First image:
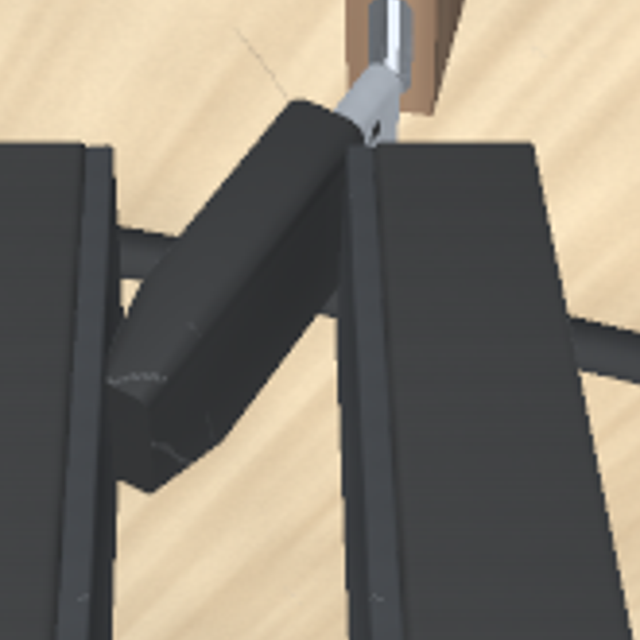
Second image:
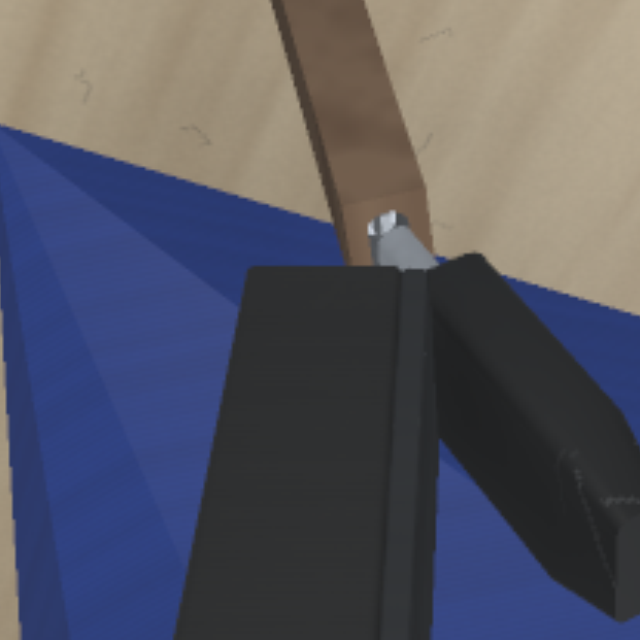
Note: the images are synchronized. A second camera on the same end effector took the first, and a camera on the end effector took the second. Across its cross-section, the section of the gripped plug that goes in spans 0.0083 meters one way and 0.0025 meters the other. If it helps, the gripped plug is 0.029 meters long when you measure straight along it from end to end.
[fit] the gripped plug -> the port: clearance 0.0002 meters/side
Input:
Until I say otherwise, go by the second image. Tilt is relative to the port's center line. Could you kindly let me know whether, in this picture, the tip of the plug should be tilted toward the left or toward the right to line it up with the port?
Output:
The tip should be tilted toward the right.

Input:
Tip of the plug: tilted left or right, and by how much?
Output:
Left by 17°

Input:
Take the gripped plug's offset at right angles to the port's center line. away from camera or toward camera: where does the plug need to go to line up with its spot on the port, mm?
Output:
away from camera, 2.2 mm

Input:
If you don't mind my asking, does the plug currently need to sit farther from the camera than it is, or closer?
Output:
farther
